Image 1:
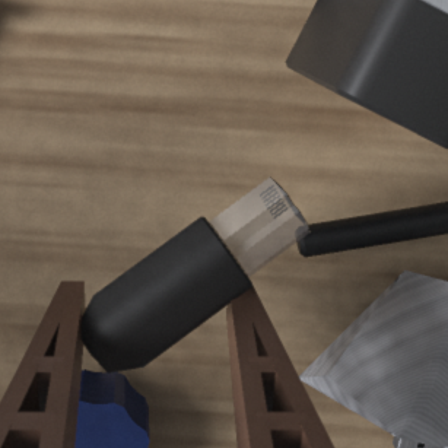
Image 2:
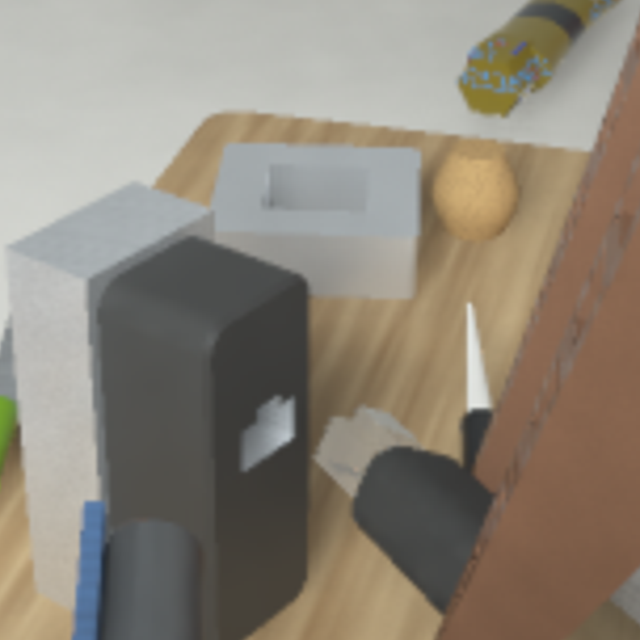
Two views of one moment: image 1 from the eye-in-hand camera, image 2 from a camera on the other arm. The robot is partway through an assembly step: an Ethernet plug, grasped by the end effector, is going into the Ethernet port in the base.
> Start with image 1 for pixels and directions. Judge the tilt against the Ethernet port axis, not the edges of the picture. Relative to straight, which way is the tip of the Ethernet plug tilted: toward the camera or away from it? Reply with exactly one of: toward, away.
away

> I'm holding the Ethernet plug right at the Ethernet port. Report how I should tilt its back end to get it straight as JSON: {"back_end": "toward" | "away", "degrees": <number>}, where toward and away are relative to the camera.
{"back_end": "away", "degrees": 15}

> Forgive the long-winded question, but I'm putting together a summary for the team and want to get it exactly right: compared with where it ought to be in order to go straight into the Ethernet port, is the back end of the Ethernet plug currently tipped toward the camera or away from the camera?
Toward

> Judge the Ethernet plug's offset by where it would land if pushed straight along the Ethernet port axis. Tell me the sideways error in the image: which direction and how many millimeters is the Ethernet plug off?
Left, 5 mm

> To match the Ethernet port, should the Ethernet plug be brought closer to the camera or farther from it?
Farther

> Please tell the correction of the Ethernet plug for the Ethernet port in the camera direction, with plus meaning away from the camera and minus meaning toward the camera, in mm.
+14 mm

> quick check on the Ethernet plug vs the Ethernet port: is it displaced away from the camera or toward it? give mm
toward the camera, 14 mm

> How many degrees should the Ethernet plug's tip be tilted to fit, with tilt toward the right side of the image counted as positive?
-25°

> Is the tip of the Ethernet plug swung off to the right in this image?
Yes.

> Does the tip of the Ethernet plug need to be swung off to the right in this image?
No.
